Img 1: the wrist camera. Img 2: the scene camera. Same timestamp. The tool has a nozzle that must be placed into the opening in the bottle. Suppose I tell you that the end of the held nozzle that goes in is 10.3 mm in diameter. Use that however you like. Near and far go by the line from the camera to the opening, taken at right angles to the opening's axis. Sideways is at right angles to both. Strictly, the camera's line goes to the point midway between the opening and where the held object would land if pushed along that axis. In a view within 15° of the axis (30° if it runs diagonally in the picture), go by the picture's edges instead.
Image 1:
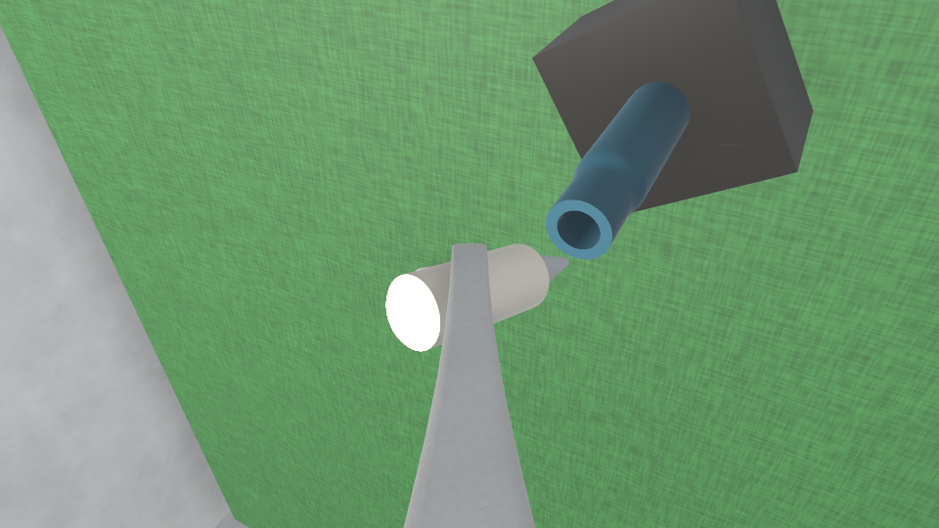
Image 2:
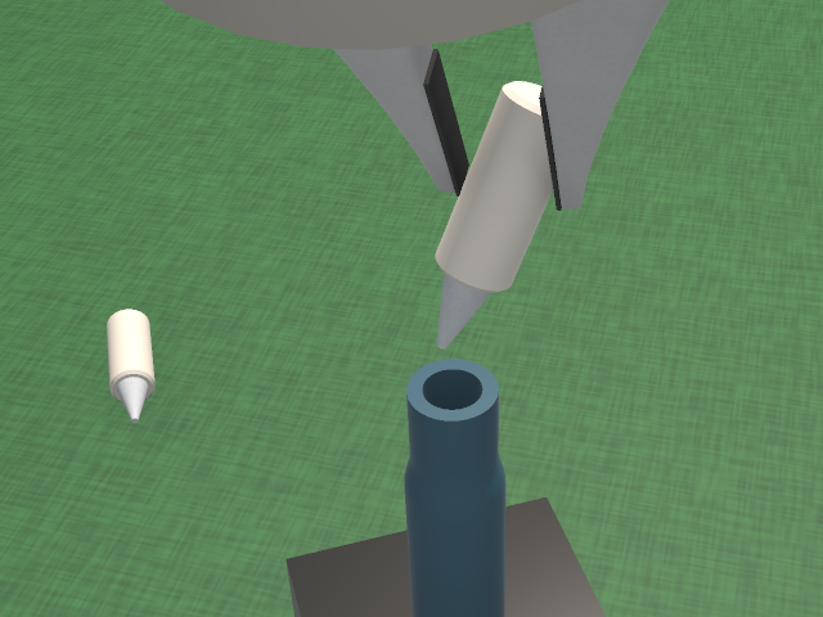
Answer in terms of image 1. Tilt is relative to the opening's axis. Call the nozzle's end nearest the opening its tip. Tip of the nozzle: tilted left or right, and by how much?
Right by 22°
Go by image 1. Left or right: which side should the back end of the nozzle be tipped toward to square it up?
Right
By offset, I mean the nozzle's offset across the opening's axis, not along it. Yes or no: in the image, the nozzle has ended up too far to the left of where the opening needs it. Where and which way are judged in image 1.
No
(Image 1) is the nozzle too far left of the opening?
no
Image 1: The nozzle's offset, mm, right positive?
2 mm
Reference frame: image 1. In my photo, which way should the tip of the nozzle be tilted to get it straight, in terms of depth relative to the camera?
Toward the camera
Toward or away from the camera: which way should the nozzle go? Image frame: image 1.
Toward the camera
